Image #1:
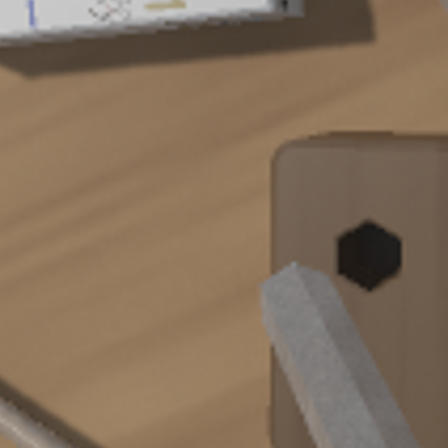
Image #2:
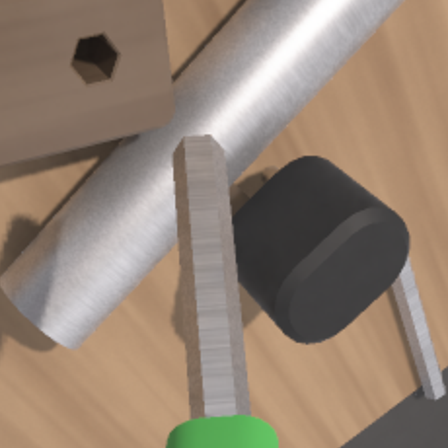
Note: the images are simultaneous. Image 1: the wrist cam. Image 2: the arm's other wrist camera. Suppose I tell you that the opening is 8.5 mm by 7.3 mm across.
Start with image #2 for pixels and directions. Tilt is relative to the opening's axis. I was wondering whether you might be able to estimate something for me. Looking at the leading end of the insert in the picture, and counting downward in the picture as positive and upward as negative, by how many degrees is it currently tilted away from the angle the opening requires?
-25°

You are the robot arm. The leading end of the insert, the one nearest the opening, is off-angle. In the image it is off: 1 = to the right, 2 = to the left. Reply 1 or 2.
1

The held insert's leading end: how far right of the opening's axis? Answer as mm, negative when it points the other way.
1

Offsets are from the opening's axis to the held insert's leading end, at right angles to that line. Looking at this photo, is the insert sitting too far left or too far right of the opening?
It's sitting too far right.

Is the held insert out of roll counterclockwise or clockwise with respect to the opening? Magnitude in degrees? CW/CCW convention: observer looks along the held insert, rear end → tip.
3° counterclockwise
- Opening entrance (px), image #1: (369, 256)
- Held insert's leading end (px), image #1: (294, 297)
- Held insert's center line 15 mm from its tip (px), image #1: (333, 378)
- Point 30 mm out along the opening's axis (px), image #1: (321, 291)
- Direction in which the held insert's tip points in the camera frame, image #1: [-0.37, -0.42, 0.83]
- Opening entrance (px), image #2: (95, 60)
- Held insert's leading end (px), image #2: (198, 152)
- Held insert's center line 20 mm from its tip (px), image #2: (208, 274)
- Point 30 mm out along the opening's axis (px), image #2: (157, 121)
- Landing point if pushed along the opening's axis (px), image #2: (102, 58)
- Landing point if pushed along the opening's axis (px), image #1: (368, 247)

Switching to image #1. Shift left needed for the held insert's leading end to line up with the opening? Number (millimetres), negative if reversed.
0
